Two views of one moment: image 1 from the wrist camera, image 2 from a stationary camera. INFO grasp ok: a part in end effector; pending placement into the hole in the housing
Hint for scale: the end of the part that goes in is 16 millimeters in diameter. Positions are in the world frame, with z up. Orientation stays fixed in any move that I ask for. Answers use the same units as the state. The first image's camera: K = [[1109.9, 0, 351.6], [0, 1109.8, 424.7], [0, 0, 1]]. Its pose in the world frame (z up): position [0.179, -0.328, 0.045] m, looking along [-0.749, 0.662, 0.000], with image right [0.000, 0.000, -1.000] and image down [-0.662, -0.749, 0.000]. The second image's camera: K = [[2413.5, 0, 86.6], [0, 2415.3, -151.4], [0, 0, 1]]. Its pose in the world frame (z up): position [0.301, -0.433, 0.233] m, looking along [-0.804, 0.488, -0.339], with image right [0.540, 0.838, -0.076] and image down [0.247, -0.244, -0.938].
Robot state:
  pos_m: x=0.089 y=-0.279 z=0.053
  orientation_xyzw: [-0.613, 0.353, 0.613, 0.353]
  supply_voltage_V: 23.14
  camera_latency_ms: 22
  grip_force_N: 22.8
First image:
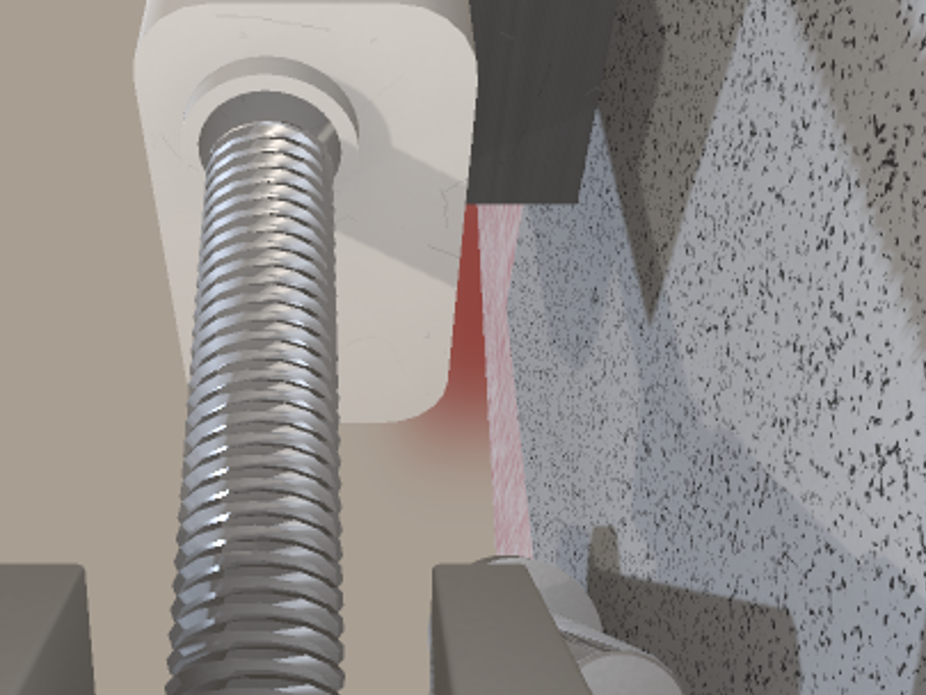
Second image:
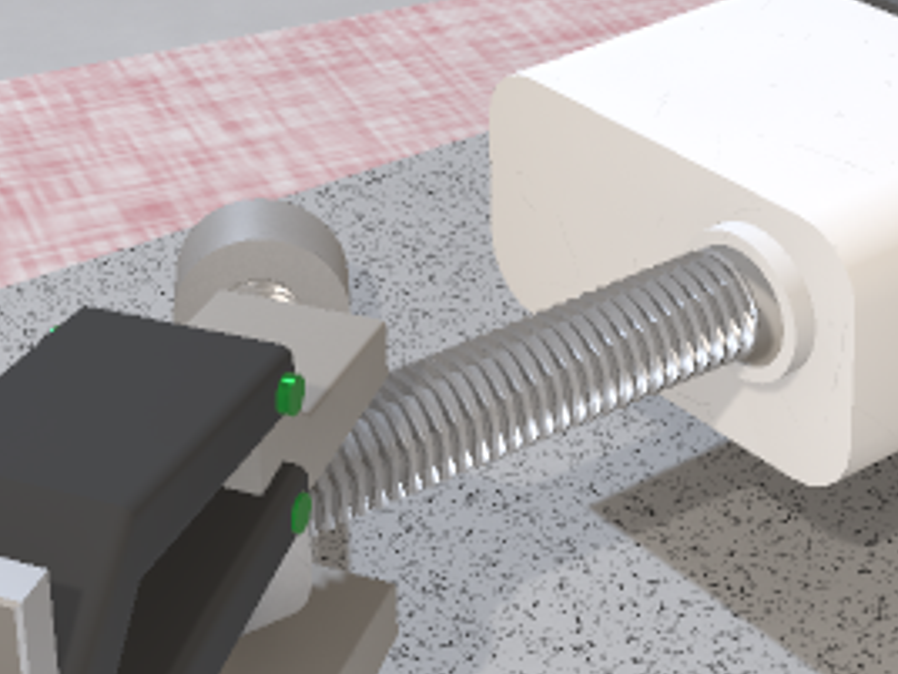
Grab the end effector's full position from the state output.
x=0.089 y=-0.279 z=0.053
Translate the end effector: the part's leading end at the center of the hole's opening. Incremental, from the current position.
x=0.002 y=0.001 z=0.000
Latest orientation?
[-0.613, 0.353, 0.613, 0.353]
